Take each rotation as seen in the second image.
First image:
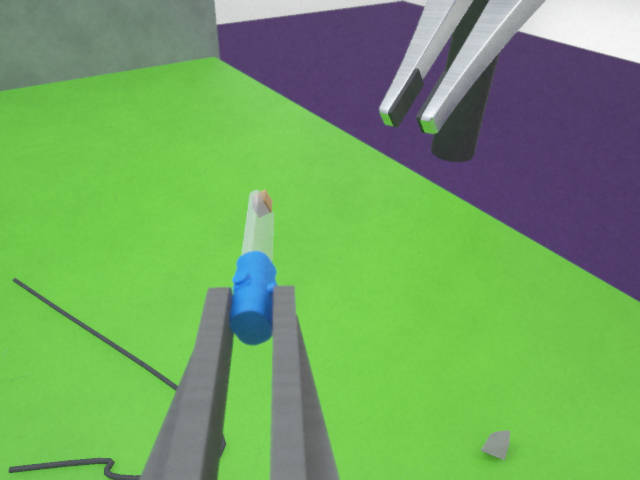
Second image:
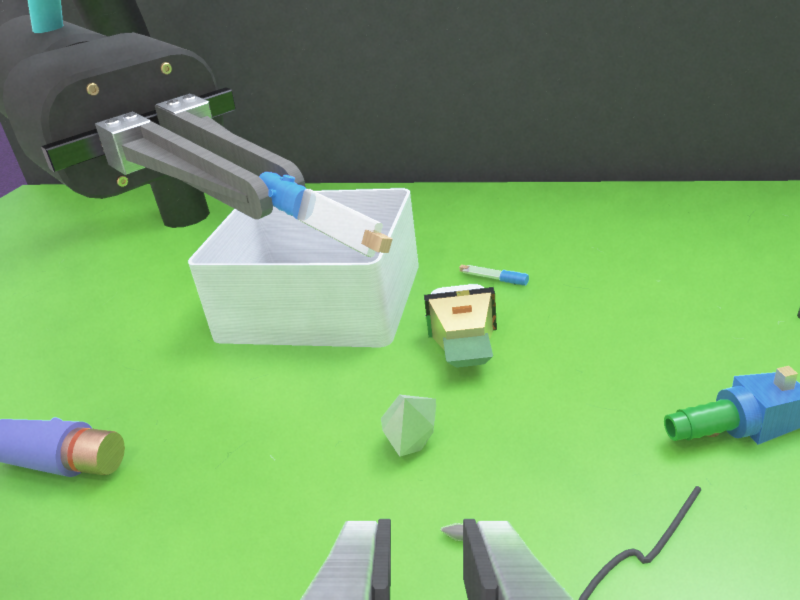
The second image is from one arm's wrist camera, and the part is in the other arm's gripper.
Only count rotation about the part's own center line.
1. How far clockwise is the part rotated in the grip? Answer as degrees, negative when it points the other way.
28

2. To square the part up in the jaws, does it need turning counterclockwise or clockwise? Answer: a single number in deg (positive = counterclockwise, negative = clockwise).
28
